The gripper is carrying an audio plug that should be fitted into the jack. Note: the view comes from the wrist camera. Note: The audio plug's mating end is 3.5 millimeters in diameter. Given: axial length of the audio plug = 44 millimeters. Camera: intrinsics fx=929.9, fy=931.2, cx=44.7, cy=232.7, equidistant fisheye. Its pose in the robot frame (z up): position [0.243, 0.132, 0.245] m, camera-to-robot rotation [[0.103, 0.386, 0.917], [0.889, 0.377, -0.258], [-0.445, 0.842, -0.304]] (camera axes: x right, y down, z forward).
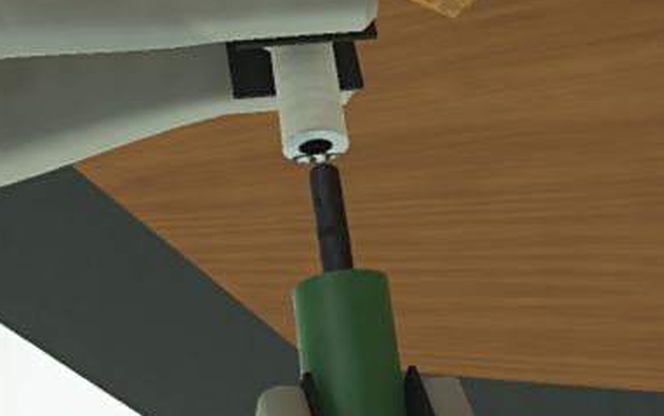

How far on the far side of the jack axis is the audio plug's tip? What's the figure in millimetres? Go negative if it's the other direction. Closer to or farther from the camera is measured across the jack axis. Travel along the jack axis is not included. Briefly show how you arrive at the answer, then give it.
Leading end at (323, 167), jack at (315, 146)
Gap along the axis ≈ 3.6 mm
Pushed straight in, it lands at (319, 139)
Its miss has a component of 6.5 px towards the camera
Scale that way ≈ 4.01 px/mm
Offset = 6.5 / 4.01 = 1.6 mm
=> -1.6

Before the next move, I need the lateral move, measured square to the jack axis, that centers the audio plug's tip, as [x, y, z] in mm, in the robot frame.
[1.7, -0.1, 0.1]

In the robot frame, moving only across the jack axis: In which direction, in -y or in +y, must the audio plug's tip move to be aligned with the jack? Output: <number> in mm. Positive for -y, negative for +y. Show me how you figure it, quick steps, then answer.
Move right ≈ -0.5 mm, along [-0.22, 0.87, -0.43]
Move away from the camera ≈ 1.6 mm, along [0.97, 0.20, -0.10]
y: -0.5 × 0.87 + 1.6 × 0.2 = -0.1 mm
=> 0.1

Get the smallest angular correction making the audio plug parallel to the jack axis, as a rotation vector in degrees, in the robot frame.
[1, 0, 0]

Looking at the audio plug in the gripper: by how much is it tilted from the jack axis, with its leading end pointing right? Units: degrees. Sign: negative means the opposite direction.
-1

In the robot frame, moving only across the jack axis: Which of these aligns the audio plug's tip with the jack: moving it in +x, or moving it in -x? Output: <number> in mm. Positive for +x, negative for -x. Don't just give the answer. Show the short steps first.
Move right ≈ -0.5 mm, along [-0.22, 0.87, -0.43]
Move away from the camera ≈ 1.6 mm, along [0.97, 0.20, -0.10]
x: -0.5 × -0.22 + 1.6 × 0.97 = 1.7 mm
=> 1.7

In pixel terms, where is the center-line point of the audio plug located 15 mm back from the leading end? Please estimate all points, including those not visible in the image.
(341, 295)

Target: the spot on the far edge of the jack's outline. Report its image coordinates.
(316, 154)

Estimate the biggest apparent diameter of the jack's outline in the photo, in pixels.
35

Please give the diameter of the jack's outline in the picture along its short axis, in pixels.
16

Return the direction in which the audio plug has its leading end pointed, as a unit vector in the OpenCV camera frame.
[-0.02, -0.92, 0.39]

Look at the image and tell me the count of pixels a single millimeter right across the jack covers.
8.6

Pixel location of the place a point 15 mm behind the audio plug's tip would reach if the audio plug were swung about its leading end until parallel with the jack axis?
(338, 295)
